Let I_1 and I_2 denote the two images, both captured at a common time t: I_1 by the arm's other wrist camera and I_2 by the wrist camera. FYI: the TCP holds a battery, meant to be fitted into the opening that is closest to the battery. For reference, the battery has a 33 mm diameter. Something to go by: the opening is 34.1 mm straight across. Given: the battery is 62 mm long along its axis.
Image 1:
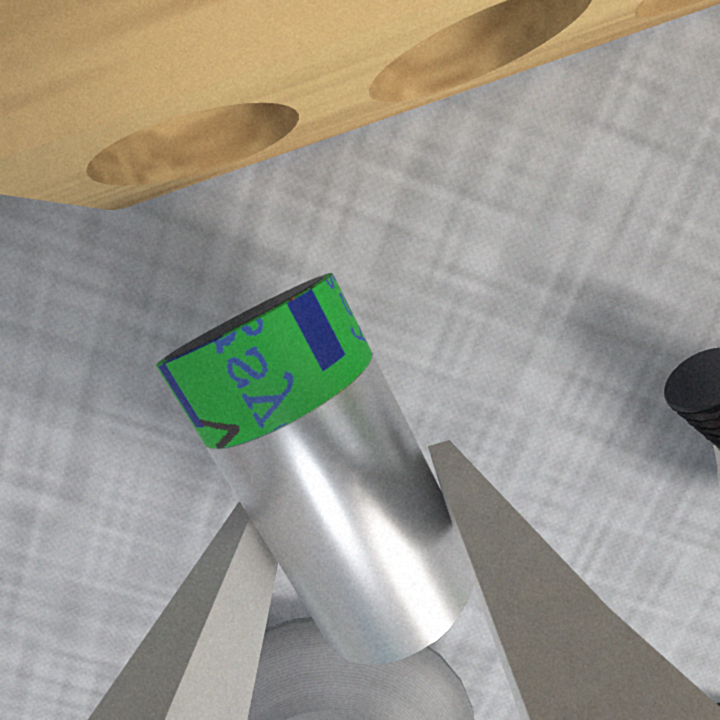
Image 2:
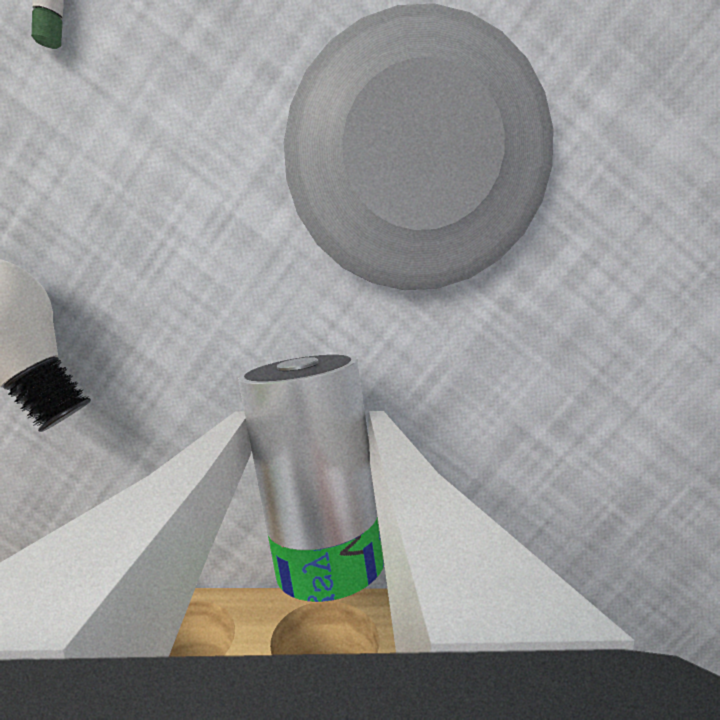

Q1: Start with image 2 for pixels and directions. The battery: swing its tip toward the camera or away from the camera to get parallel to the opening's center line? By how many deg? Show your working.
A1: Tip at (330, 564)
50 mm back along its center line: (304, 404)
If it were straight, that would be at (330, 403)
The difference has a component of 0.9 px away from the camera
At about 1.02 px/mm, that's 0.9 / 1.02 = 0.9 mm
Its tail end leans asin(0.9 / 50) = 1° that way, so its tip points toward the camera
=> Away, 1°

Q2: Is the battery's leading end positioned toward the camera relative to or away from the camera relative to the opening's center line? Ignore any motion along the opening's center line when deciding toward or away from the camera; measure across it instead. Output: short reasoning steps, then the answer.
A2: Image 2: tip at (330, 564), opening at (325, 639)
Image 1: tip at (245, 315), opening at (198, 149)
Let g be the gap along the axis, d the offset away from image 2's camera, and s the offset to the right in image 2
s ≈ 1.8 mm
In image 2 it looks 19.0 mm out along the axis: 0.75 g + 0.66 d = 19.0
In image 1 it looks 26.2 mm out along the axis: 0.97 g + 0.24 d + 0.06 s = 26.2
Solving: g = 27.5 mm, d = -2.5 mm
=> Toward

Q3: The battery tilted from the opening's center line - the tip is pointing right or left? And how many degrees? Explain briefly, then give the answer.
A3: Tip at (330, 564)
50 mm back along its center line: (304, 404)
If it were straight, that would be at (330, 403)
The difference has a component of 26.2 px left
At about 3.58 px/mm, that's 26.2 / 3.58 = 7.3 mm
Its tail end leans asin(7.3 / 50) = 8° that way, so its tip points right
=> Right, 8°

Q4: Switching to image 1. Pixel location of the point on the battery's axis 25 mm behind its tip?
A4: (313, 437)

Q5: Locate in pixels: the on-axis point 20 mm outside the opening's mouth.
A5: (243, 269)

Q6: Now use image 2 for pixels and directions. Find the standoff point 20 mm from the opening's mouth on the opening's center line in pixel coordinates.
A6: (324, 582)

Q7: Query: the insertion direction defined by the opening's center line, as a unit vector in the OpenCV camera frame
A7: [-0.01, 0.98, 0.18]

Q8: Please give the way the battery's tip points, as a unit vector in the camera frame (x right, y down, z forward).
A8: [0.14, 0.97, 0.17]

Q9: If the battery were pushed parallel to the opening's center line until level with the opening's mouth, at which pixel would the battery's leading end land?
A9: (331, 644)

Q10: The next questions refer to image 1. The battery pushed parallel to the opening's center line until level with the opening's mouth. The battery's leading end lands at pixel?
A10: (183, 150)

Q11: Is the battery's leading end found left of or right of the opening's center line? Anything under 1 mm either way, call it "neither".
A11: Left
